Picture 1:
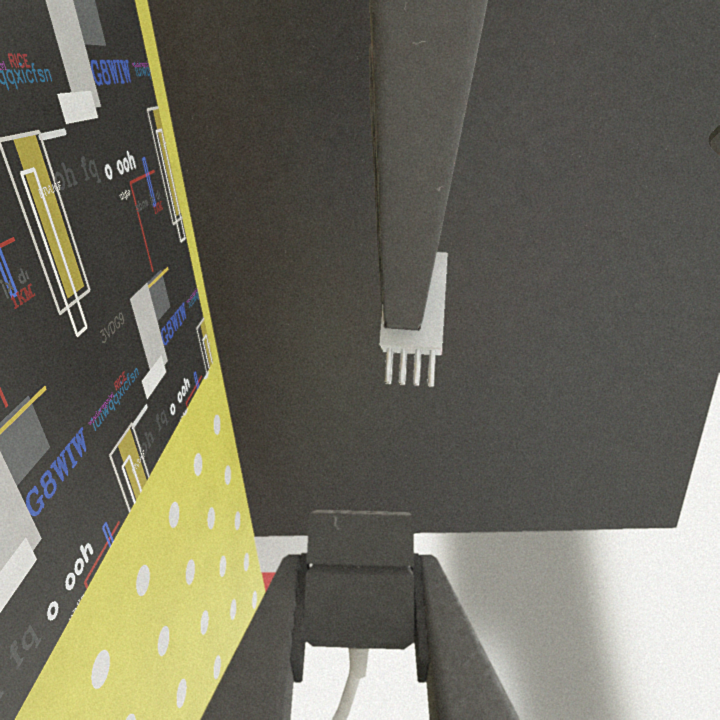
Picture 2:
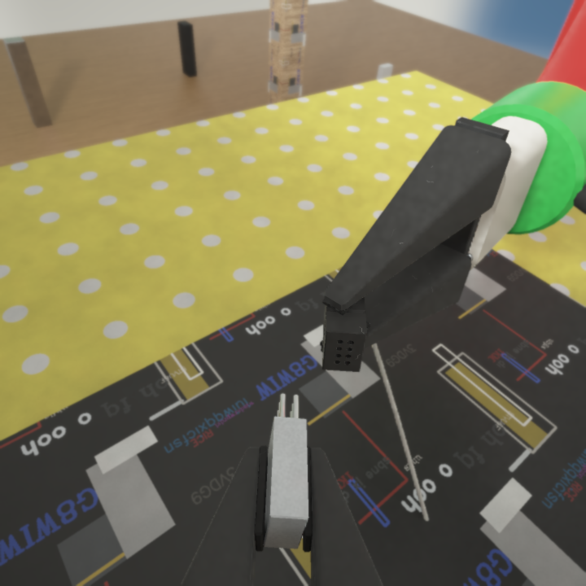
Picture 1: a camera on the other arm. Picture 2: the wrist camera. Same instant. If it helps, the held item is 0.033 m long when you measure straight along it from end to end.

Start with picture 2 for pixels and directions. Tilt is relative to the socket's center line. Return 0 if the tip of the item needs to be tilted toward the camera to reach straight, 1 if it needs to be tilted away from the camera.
0
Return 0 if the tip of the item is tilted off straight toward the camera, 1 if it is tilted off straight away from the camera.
1
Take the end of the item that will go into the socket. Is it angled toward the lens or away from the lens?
Away from the lens
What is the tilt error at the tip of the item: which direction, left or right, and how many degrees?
Left, 3.6°
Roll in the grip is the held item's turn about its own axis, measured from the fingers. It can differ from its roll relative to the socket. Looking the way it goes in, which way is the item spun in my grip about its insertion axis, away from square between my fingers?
Clockwise
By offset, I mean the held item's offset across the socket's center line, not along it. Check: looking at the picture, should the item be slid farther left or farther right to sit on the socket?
Farther right
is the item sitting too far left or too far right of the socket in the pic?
too far left
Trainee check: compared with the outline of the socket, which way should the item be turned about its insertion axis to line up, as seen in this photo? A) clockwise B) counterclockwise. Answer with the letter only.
B
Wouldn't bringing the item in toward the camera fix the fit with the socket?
No
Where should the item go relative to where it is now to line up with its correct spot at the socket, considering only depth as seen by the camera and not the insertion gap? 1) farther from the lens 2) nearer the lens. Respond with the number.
1
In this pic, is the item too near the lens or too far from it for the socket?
Too near
